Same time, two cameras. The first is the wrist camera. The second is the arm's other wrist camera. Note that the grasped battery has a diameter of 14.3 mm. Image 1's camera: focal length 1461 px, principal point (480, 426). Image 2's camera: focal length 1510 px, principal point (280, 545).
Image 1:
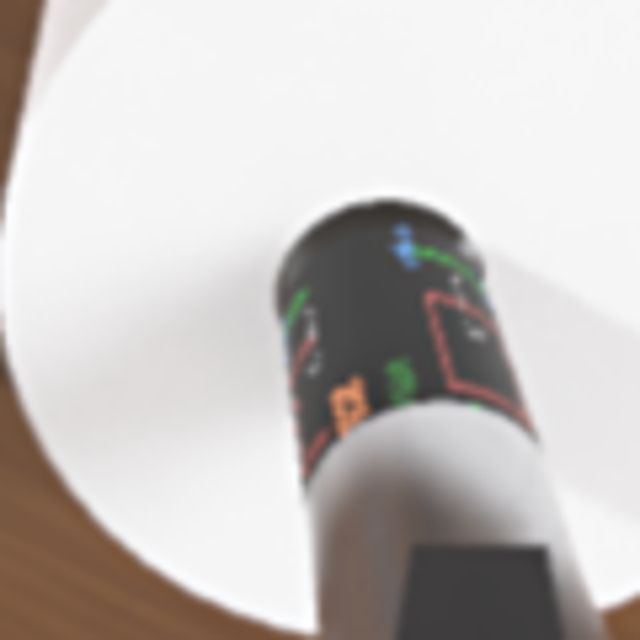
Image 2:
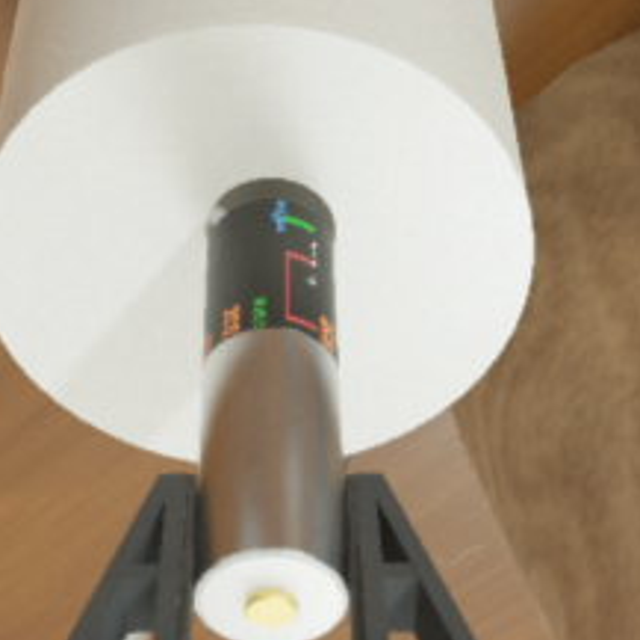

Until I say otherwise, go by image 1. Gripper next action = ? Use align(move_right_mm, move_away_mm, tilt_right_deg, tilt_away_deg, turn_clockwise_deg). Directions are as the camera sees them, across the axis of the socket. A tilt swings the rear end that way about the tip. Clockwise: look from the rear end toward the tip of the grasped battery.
align(0.0, -0.1, 0, 0, 0)
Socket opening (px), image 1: (381, 294)
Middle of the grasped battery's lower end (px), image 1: (386, 317)
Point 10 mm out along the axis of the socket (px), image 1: (399, 371)
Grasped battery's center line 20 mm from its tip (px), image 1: (427, 495)
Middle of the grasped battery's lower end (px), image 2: (270, 249)
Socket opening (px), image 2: (270, 232)
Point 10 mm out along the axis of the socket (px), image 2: (271, 290)
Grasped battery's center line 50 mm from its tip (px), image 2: (271, 602)
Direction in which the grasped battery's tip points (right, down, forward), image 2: [-0.01, -0.77, 0.64]
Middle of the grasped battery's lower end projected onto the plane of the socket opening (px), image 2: (270, 232)
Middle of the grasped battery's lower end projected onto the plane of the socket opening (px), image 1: (381, 295)
